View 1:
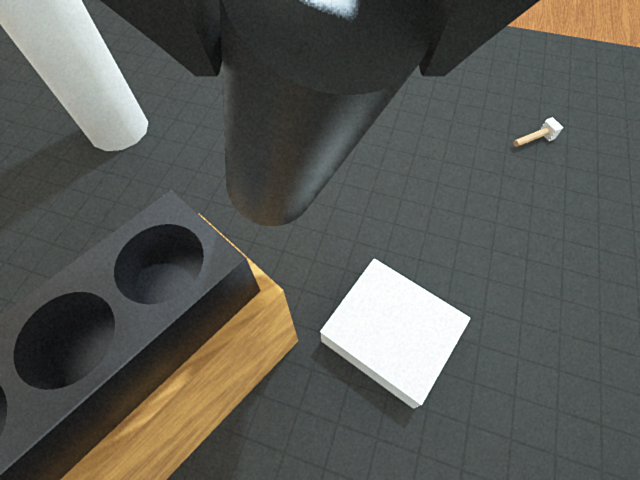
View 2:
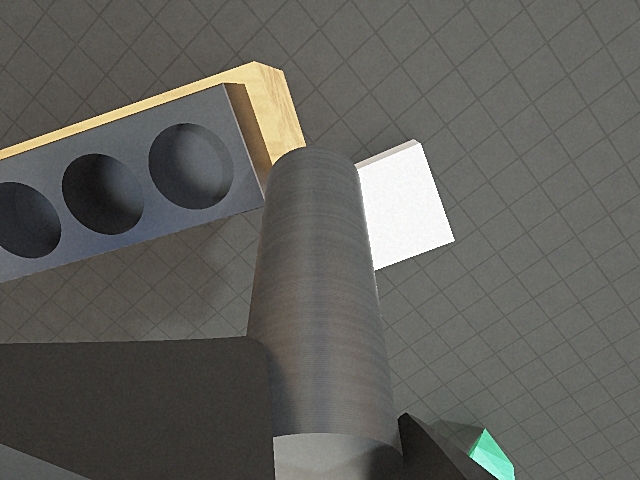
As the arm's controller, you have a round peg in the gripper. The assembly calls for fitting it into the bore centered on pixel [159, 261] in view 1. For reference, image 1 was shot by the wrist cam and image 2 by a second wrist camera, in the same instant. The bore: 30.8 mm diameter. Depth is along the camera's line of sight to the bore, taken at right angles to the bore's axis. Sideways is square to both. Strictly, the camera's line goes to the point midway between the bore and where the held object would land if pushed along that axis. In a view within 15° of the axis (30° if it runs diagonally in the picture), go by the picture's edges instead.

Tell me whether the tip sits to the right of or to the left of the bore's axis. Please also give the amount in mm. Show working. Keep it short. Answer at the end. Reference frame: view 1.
Tip at (271, 183), bore at (159, 261)
Gap along the axis ≈ 17.0 mm
Pushed straight in, it lands at (277, 211)
Its miss has a component of 128.3 px to the right
Scale that way ≈ 2.87 px/mm
Offset = 128.3 / 2.87 = 44.7 mm
=> Right, 44.7 mm
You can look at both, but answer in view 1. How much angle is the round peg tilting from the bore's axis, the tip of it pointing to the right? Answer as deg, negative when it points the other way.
-3
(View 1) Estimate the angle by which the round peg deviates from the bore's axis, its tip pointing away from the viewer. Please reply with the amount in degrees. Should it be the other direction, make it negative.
+23
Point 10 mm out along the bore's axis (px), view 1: (146, 248)
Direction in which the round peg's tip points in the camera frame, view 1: [-0.23, 0.17, 0.96]
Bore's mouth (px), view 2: (190, 168)
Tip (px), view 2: (313, 186)
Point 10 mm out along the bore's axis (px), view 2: (180, 173)
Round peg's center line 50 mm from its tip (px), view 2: (315, 322)
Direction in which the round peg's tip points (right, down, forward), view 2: [-0.01, -0.69, 0.72]
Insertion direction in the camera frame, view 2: [0.05, -0.35, 0.94]
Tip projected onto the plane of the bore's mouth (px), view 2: (316, 175)
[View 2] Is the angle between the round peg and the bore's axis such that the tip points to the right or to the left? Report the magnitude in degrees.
Left, 4°
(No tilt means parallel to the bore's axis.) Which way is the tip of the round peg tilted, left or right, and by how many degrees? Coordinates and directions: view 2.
Left, 4 degrees
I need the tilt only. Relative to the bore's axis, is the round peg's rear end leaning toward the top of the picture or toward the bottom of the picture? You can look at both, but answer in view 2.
Down
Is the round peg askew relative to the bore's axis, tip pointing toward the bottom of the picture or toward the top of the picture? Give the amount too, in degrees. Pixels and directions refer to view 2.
Up, 23°
